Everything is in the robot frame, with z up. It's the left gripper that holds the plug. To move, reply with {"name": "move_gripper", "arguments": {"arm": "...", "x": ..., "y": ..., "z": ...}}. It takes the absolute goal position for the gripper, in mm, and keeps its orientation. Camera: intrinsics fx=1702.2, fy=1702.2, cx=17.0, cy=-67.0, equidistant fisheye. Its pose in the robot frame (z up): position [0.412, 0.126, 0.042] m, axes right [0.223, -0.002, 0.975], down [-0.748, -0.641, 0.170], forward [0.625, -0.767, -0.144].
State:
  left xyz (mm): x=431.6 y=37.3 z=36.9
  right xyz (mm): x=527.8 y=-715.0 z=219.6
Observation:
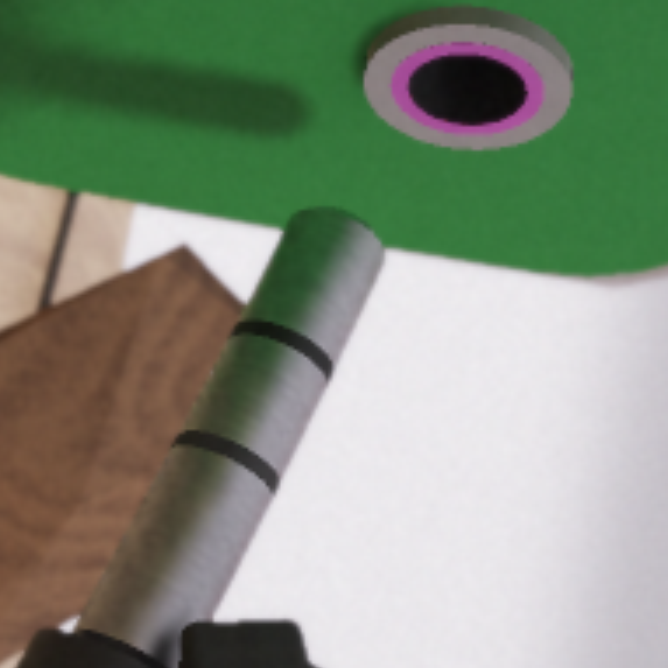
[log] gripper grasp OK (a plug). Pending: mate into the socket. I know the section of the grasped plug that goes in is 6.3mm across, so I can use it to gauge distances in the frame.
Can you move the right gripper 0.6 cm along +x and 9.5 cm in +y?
{"name": "move_gripper", "arguments": {"arm": "right", "x": 533.8, "y": -620.0, "z": 219.6}}
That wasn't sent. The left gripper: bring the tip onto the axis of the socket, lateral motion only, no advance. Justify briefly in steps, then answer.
Now at x=431.6 y=37.3 z=36.9
Move by x=0.0 y=7.2 z=5.6
x: 431.6 + 0.0 = 431.6
y: 37.3 + 7.2 = 44.5
z: 36.9 + 5.6 = 42.5
Answer: {"name": "move_gripper", "arguments": {"arm": "left", "x": 431.6, "y": 44.5, "z": 42.5}}
